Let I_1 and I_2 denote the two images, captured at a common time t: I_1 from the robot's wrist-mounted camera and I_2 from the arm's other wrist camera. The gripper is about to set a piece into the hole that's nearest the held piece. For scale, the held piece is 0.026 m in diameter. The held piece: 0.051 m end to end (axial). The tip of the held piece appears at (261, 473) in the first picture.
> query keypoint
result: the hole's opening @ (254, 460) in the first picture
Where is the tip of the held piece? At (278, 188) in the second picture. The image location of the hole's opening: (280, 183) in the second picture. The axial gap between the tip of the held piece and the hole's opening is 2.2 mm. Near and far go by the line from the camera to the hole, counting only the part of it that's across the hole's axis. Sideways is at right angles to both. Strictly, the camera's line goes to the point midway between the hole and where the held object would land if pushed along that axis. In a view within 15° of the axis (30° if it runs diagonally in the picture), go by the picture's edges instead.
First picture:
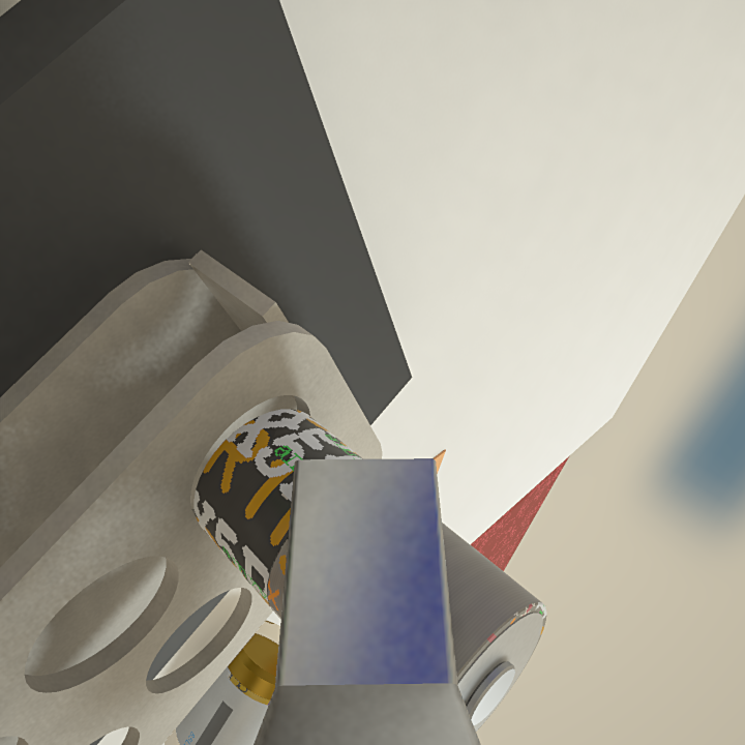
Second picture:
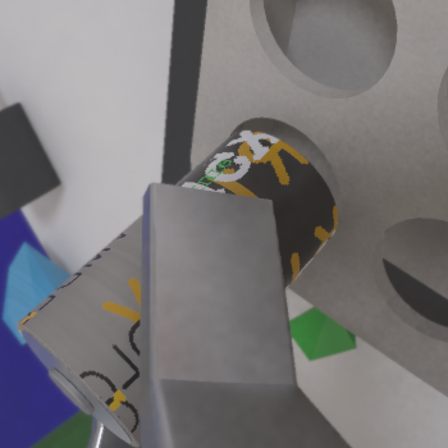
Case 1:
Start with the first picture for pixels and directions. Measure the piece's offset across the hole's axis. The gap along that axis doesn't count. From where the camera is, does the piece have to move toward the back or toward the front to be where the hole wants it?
front
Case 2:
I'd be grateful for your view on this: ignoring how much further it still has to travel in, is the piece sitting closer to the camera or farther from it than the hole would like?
farther
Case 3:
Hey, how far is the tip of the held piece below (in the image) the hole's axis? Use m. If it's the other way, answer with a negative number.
0.001
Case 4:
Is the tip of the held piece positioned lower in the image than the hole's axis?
Yes
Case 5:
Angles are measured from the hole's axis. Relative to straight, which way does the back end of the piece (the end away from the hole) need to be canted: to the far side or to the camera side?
Far side
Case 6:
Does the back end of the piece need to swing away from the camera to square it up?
Yes
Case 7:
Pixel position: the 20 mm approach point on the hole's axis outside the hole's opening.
(337, 532)
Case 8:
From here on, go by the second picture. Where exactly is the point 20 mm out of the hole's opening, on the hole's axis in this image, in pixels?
(208, 240)
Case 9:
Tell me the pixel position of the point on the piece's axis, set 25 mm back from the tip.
(186, 282)
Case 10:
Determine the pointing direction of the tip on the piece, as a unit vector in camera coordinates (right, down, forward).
[0.67, -0.54, 0.51]
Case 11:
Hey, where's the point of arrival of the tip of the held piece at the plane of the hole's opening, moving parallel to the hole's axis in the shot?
(285, 182)
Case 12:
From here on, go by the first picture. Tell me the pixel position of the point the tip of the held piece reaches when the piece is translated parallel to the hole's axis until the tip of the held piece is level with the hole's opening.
(252, 466)
